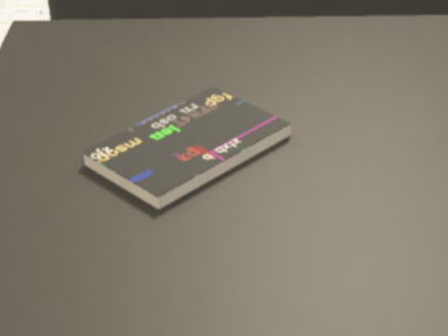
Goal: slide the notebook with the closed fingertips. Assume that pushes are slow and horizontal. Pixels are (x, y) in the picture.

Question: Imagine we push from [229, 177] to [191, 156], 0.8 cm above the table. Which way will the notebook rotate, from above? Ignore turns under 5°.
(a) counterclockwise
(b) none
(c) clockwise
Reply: c
